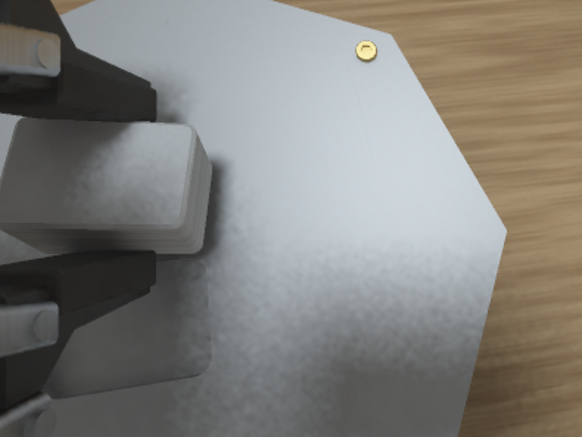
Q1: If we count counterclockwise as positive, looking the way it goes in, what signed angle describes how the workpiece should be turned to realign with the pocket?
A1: 7°
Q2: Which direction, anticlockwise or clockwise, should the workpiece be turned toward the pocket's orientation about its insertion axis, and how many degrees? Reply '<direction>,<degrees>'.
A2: anticlockwise,7
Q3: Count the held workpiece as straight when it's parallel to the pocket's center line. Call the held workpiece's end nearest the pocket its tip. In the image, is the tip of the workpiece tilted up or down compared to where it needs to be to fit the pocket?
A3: down
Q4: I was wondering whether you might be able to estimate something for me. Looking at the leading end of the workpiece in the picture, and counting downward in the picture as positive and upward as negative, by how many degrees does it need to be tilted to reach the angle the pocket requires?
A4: -12°
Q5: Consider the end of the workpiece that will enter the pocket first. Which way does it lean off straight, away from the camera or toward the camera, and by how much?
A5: Away from the camera, 8°
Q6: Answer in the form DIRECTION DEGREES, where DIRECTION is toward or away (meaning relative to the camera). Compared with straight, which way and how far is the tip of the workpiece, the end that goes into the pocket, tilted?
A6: away 8
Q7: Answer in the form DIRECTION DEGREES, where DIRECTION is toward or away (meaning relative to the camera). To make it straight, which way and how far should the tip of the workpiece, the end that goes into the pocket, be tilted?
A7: toward 8
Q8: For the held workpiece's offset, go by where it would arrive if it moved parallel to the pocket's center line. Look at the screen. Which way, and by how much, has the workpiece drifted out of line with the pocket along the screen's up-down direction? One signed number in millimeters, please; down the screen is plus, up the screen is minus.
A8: -26.5 mm
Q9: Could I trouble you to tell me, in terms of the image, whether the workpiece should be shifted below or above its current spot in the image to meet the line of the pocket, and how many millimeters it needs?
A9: Below, 26.5 mm
